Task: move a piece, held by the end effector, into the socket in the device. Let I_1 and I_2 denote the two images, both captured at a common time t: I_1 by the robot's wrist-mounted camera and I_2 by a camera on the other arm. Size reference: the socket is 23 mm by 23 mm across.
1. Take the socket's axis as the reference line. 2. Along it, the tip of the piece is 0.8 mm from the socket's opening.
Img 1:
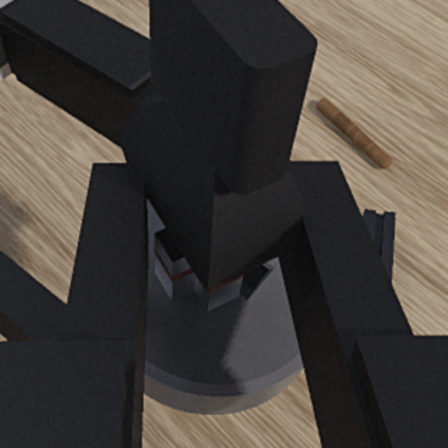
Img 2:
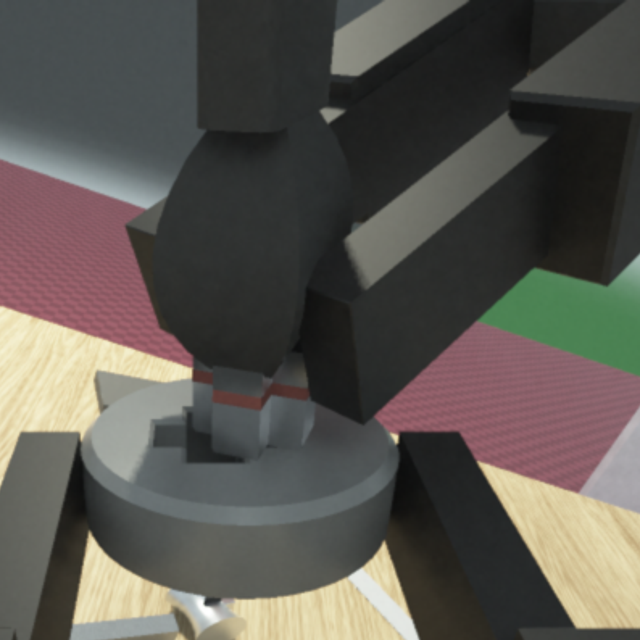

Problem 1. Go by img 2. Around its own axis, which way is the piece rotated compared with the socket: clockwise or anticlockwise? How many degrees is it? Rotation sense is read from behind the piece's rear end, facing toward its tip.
22° clockwise
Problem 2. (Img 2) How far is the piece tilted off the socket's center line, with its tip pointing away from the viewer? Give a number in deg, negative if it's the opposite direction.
4
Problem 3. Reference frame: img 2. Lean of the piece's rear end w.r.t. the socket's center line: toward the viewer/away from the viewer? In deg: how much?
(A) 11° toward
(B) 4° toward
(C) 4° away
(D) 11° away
B
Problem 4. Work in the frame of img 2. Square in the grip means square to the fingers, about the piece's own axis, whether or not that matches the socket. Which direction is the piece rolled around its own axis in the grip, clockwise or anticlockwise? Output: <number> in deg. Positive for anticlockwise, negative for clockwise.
27
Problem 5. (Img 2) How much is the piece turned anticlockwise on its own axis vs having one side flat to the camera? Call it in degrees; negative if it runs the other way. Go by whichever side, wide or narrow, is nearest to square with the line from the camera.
-16
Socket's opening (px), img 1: (221,255)
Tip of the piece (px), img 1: (201,271)
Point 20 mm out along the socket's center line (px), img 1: (231,212)
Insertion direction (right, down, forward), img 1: [-0.06, 0.57, 0.82]
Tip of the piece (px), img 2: (252,430)
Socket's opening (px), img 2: (213,432)
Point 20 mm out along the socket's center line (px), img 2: (215,331)
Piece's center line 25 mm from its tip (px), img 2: (259,302)
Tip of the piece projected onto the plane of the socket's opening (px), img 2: (252,434)
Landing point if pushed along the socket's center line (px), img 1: (201,272)
